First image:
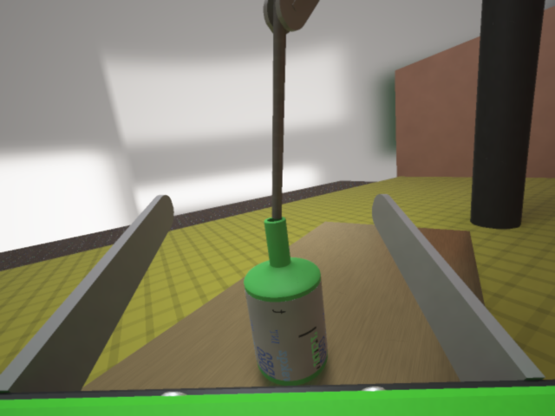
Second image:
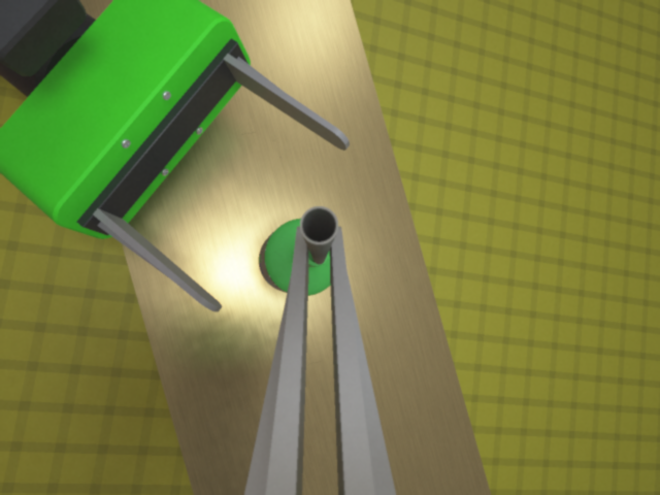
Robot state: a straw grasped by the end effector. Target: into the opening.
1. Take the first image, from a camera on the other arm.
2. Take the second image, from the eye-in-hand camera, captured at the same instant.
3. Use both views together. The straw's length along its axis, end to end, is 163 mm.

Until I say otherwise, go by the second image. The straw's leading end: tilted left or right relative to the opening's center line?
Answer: right
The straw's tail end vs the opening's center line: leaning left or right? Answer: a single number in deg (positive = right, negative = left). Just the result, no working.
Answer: -12
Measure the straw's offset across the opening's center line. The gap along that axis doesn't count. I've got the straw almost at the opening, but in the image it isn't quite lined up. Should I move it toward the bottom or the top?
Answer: top
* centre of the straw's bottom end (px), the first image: [276, 216]
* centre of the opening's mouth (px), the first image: [274, 219]
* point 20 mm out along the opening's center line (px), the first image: [270, 189]
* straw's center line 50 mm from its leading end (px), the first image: [278, 139]
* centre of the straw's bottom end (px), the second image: [319, 258]
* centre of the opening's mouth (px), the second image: [316, 254]
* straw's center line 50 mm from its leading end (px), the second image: [319, 254]
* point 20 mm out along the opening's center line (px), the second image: [324, 252]
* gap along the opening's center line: 0.9 mm
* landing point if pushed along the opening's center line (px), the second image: [319, 258]
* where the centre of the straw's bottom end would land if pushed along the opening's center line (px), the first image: [276, 218]
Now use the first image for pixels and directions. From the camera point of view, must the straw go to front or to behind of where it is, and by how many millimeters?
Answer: To front, 2.7 mm
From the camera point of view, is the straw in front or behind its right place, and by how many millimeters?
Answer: Behind, 2.7 mm
